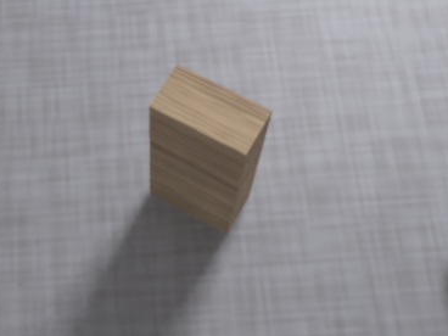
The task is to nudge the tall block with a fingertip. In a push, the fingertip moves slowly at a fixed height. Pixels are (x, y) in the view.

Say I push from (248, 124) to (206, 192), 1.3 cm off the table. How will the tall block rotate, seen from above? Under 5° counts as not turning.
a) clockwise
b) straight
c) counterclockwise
a
